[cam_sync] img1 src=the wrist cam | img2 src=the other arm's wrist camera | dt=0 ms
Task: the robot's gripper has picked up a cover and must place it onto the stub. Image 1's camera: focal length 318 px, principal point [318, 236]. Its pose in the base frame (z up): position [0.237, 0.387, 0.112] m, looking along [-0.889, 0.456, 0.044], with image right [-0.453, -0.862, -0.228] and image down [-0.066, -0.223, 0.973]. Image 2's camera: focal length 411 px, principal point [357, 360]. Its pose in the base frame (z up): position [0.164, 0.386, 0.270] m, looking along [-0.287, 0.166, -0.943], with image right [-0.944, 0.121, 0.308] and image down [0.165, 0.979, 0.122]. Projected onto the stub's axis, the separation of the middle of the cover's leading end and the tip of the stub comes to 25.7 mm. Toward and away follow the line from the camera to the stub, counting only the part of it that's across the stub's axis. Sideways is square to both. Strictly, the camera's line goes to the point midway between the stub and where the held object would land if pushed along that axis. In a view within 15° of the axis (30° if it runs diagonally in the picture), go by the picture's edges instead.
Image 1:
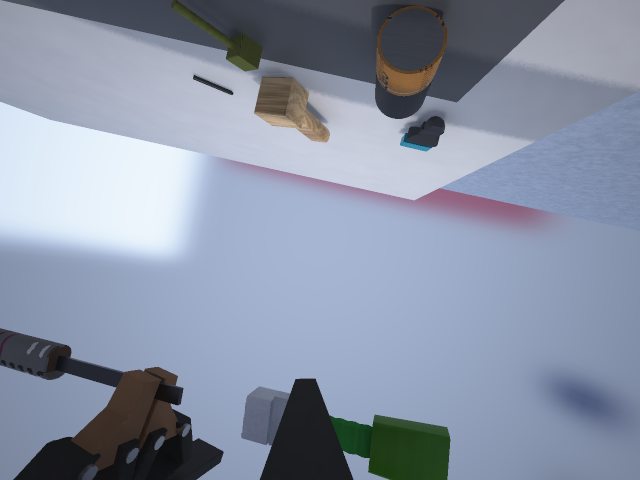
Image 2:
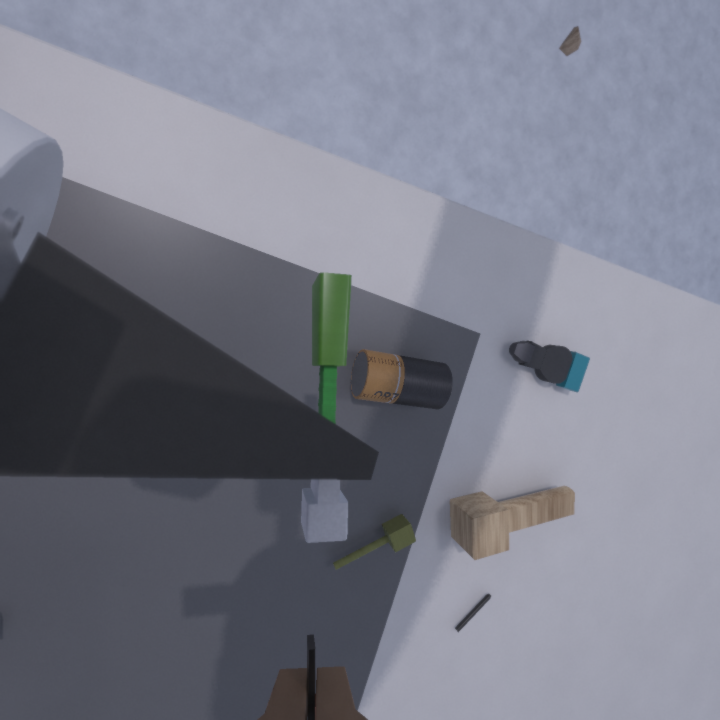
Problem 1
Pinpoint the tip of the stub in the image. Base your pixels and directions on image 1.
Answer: [180, 396]
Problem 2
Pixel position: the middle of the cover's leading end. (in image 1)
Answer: [250, 410]
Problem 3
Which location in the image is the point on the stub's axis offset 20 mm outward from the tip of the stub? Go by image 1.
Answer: [230, 410]
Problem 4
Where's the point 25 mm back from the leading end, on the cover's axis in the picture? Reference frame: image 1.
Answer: [322, 429]
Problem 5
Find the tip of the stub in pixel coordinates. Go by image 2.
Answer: [311, 641]
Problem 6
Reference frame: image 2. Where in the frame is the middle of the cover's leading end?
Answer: [322, 531]
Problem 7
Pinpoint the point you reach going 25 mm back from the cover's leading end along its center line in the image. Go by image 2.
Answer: [326, 427]
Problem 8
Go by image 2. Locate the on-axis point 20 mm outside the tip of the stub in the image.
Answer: [310, 556]
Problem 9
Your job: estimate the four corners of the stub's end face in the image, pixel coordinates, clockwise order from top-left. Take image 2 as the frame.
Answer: [306, 635], [313, 634], [315, 649], [308, 649]
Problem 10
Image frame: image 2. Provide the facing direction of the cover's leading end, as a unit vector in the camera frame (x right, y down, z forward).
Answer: [-0.03, 1.00, -0.04]
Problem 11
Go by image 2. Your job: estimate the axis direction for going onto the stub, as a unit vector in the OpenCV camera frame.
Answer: [0.01, 1.00, -0.03]
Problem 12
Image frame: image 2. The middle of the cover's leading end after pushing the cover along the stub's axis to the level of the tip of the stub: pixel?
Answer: [323, 639]
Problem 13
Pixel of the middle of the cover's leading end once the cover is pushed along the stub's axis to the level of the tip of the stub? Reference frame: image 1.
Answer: [186, 393]
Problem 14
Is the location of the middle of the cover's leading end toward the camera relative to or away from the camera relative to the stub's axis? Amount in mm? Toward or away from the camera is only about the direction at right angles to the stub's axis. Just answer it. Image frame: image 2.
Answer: 0 mm
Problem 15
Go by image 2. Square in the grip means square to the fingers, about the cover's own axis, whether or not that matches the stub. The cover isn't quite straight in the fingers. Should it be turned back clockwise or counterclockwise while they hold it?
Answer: It should be turned back counterclockwise, 23 degrees.
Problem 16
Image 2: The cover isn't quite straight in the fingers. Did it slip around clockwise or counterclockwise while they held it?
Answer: It slipped around clockwise, 23 degrees.
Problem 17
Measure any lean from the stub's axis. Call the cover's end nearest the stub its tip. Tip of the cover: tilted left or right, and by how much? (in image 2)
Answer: Left by 2°
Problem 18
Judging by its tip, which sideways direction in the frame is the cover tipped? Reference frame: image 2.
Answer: Left
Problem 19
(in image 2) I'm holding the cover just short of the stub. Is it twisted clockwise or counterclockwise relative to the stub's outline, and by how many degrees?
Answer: Counterclockwise, 3 degrees.
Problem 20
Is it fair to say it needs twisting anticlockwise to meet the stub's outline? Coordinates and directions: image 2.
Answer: No
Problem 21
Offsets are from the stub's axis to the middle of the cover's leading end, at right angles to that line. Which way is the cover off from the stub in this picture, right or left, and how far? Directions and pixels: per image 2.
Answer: Right, 3 mm
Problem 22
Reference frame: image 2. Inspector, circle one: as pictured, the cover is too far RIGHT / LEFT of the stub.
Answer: Right
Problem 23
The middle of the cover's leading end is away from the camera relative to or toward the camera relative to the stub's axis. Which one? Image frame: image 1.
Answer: away
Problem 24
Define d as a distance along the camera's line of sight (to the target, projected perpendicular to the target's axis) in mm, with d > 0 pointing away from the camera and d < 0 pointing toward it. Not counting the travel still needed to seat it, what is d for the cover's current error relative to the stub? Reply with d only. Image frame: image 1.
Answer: 3
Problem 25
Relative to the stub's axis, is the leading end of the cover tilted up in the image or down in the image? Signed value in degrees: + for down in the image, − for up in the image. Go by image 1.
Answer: 1
